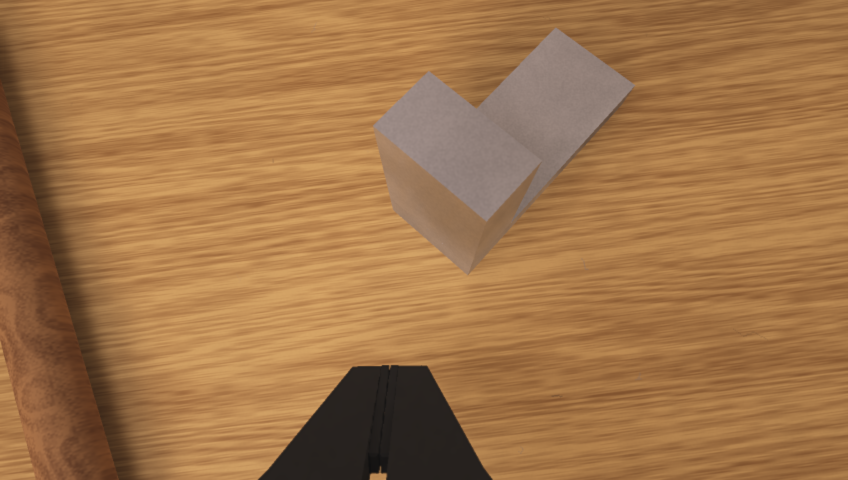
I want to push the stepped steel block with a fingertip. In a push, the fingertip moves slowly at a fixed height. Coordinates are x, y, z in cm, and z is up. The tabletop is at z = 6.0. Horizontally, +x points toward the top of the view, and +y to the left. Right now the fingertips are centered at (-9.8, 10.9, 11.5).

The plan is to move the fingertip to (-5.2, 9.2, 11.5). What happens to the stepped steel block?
It slides along with almost no turn.

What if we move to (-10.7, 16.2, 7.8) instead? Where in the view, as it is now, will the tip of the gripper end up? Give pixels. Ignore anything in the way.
(223, 403)

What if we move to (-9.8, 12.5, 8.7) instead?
(341, 373)

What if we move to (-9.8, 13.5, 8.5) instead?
(311, 373)

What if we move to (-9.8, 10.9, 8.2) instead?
(399, 373)
